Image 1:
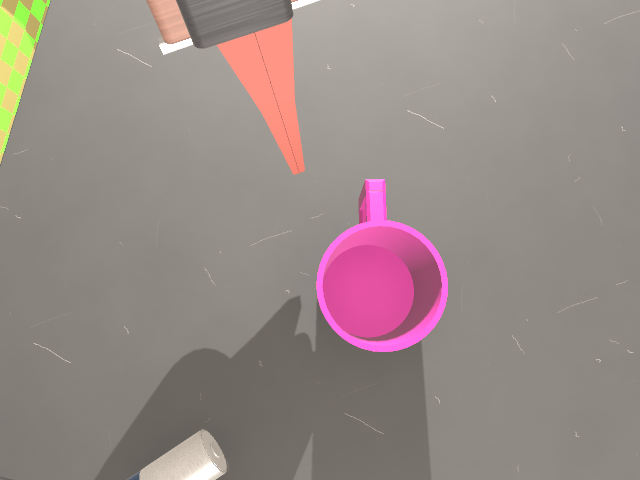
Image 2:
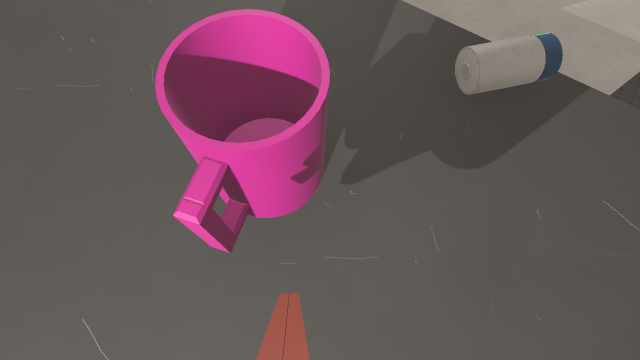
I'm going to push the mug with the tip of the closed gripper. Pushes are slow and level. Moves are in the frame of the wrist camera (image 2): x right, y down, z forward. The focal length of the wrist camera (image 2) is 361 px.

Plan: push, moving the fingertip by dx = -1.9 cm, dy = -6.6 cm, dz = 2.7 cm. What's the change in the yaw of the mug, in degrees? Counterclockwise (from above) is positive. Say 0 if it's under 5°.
0

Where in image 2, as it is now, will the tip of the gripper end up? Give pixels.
(256, 152)
